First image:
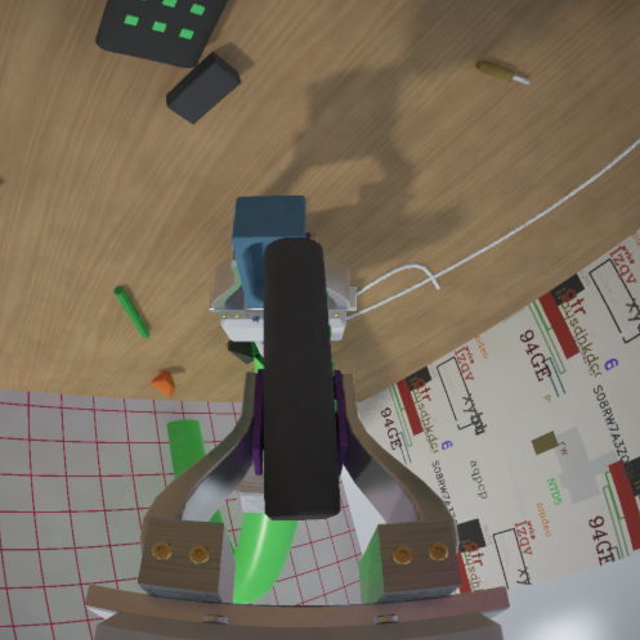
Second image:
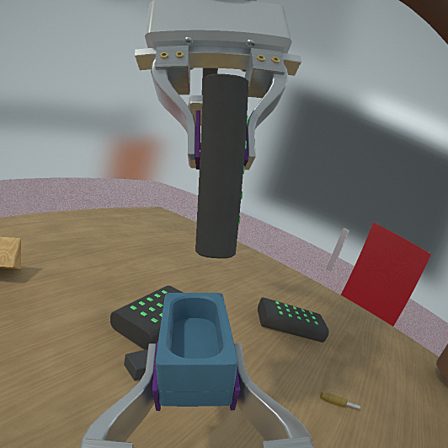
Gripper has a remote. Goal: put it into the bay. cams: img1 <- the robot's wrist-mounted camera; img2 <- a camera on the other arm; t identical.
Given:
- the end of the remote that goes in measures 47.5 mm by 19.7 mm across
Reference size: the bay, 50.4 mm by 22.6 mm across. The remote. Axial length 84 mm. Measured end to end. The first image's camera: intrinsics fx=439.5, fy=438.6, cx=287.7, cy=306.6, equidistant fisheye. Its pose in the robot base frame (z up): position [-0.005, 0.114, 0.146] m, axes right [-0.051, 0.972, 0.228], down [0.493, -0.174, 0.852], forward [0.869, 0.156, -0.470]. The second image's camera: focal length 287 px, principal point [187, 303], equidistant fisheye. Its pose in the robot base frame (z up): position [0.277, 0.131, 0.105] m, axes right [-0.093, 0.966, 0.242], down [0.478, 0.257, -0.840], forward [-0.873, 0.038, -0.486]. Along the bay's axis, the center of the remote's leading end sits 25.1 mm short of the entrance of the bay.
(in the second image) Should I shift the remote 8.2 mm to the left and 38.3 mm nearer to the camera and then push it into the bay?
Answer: No. Swing the remote's back end 2.2° to the left, pivoting on its tip. Twist it 2.8° anticlockwise, as seen from its back end. Then make that move, and slide it straight in.

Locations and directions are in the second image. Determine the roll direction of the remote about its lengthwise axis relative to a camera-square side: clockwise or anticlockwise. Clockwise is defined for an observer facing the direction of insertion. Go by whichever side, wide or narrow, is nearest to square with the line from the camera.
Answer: anticlockwise
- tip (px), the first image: [292, 276]
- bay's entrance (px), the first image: [272, 276]
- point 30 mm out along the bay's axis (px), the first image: [270, 334]
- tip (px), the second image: [214, 243]
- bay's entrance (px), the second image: [195, 321]
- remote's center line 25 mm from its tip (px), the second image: [217, 197]
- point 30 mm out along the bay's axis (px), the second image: [196, 258]
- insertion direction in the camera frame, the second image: [0.00, 0.88, 0.48]
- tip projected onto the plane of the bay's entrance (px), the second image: [212, 286]
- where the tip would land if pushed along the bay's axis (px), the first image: [293, 223]
